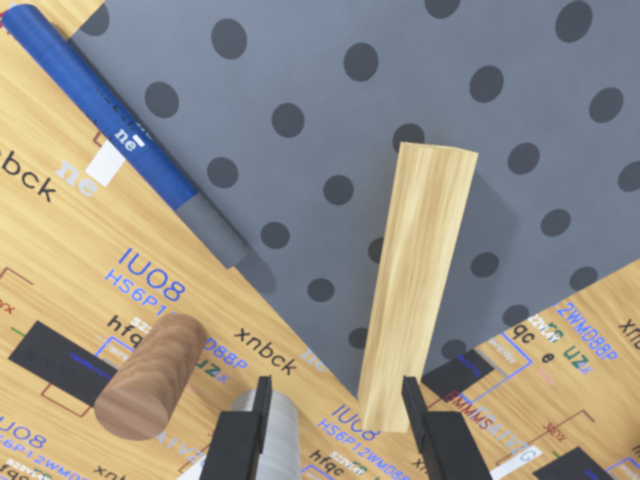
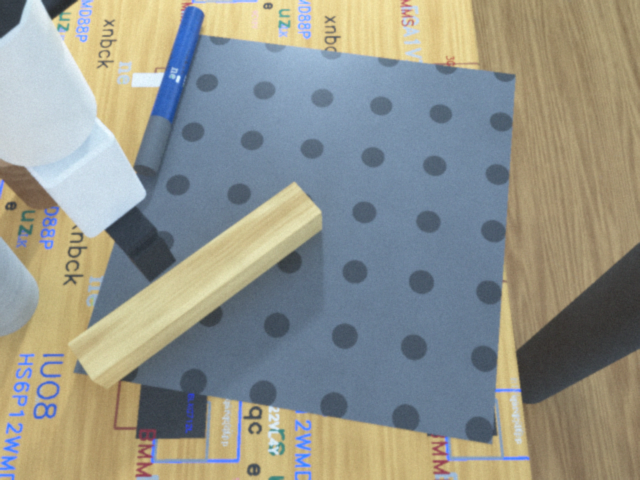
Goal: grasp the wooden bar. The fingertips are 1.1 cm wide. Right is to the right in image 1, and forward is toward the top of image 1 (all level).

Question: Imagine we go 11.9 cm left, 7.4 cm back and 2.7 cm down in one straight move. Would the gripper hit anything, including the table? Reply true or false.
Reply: true
